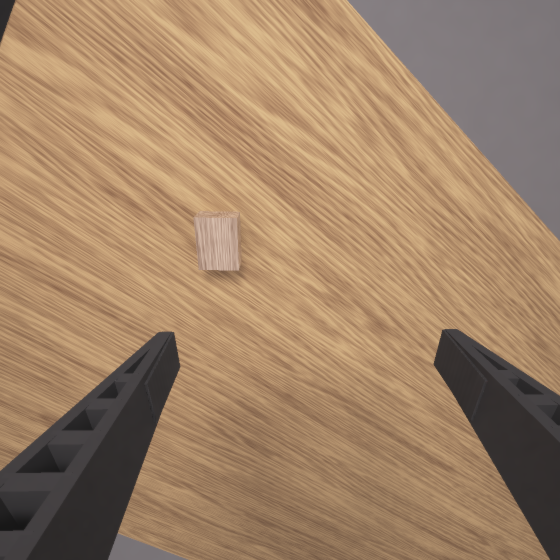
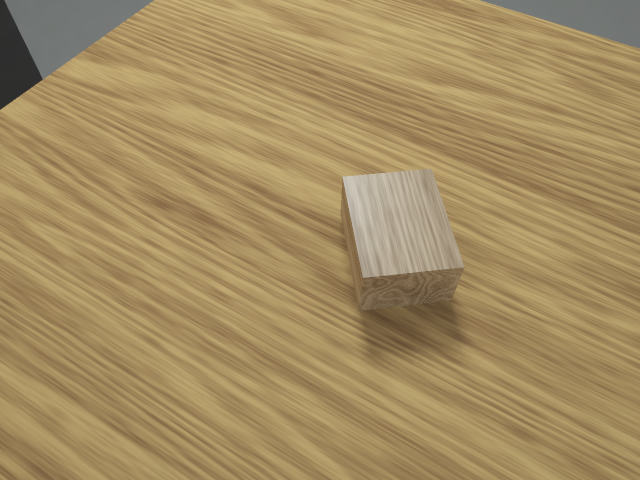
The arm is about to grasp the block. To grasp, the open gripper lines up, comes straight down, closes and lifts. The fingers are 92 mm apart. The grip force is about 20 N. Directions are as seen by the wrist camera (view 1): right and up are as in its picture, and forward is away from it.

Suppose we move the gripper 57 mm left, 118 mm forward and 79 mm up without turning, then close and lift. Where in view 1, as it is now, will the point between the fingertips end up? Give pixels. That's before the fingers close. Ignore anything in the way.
(215, 204)

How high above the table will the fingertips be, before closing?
11 mm

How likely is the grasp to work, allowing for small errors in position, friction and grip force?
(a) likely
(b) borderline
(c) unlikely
b
